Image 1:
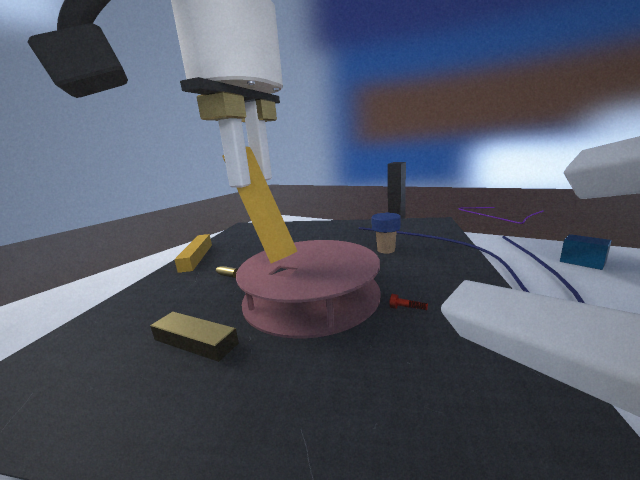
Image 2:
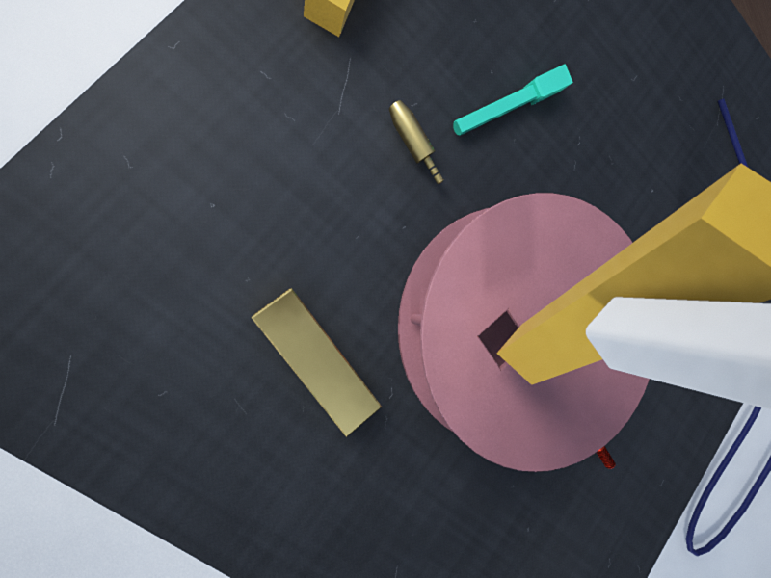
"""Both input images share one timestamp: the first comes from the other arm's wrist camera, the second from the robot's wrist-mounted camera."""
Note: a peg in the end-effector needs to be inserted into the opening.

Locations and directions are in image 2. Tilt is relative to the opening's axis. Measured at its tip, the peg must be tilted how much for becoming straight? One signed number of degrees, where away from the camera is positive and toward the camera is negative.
-16°

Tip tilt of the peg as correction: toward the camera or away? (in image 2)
As correction, the tip should be tilted 16° toward the camera.

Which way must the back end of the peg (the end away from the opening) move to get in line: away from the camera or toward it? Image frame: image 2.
Away from the camera

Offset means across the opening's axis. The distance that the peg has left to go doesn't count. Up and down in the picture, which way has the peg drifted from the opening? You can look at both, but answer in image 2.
Down

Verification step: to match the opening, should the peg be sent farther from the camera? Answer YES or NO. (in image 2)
NO

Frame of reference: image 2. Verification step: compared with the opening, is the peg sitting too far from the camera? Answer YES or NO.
YES

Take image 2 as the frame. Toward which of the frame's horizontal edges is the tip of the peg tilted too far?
Toward the bottom edge

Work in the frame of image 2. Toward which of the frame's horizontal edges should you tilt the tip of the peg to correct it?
Toward the top edge

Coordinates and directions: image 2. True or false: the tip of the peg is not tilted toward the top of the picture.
True

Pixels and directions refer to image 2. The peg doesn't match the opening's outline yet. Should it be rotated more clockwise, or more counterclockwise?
It should be rotated more clockwise.

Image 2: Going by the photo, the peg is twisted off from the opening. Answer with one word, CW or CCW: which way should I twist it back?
CW

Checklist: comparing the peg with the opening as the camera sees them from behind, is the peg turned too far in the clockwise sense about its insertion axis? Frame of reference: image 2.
No
